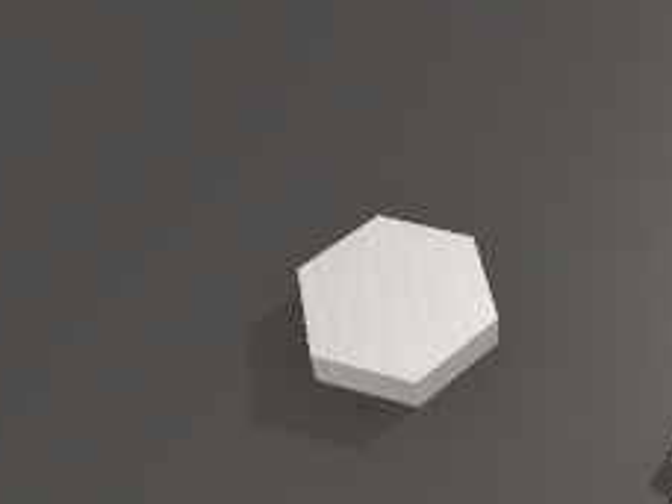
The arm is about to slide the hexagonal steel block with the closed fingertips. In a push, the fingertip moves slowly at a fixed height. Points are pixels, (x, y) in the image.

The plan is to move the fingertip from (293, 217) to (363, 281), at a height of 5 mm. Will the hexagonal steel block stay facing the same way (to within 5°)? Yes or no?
Yes
